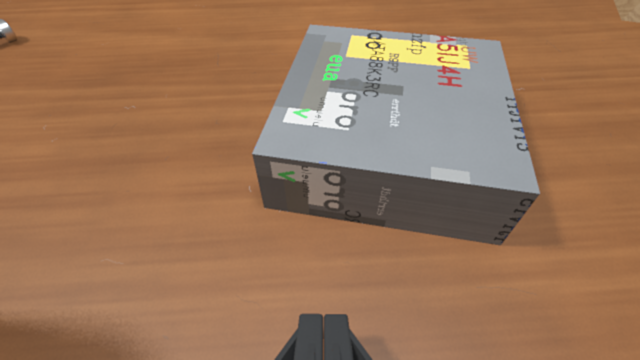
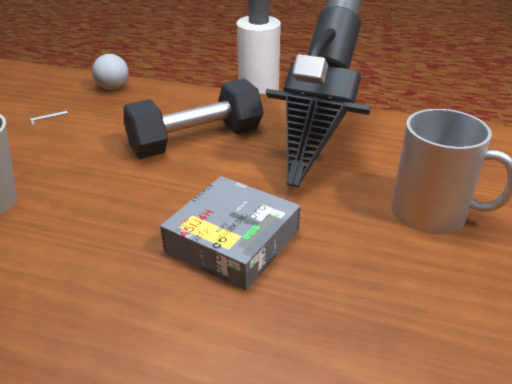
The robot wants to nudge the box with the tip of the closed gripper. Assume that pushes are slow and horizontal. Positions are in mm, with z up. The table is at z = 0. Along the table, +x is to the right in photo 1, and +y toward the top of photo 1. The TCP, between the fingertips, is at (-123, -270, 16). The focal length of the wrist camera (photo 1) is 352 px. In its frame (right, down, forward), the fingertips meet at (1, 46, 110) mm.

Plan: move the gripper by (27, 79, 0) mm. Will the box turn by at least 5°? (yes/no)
no
